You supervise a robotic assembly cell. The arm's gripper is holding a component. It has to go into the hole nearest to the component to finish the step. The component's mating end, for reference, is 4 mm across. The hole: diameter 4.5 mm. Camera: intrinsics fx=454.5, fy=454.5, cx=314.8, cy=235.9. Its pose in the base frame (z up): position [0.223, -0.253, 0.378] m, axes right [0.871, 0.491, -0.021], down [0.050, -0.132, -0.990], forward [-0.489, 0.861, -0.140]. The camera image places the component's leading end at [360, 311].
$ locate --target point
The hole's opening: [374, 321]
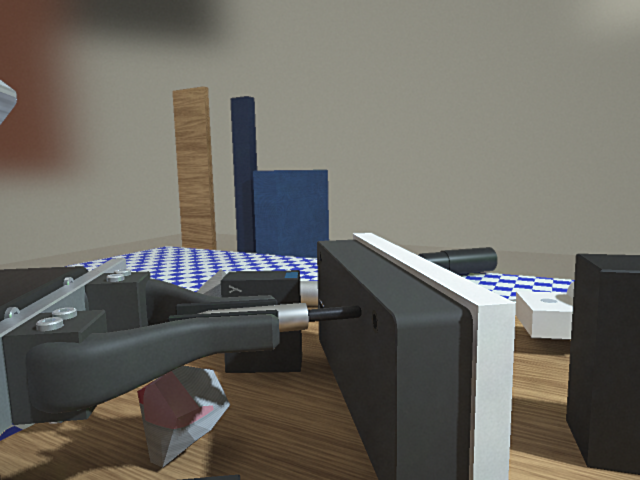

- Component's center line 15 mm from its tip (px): [315, 315]
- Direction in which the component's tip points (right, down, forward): [0.98, -0.05, 0.21]
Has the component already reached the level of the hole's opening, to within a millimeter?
Yes
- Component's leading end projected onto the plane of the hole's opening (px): [360, 311]
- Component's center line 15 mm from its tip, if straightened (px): [314, 314]
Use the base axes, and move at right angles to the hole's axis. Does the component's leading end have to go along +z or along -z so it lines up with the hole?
+z
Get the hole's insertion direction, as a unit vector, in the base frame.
[0.79, 0.61, 0.00]
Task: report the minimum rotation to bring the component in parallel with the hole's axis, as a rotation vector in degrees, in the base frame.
[0, 0, -4]
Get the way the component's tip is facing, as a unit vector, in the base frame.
[0.75, 0.66, 0.00]
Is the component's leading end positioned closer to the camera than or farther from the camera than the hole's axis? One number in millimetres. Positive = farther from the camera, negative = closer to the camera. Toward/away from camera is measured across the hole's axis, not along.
16.5
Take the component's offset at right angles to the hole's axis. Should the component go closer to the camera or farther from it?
Closer
